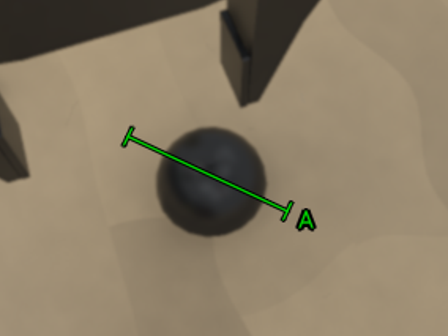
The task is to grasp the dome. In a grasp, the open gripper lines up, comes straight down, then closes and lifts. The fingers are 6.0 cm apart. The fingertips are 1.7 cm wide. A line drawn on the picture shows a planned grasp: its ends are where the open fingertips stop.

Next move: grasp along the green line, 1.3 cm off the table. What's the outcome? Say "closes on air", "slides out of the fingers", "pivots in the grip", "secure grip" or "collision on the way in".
slides out of the fingers
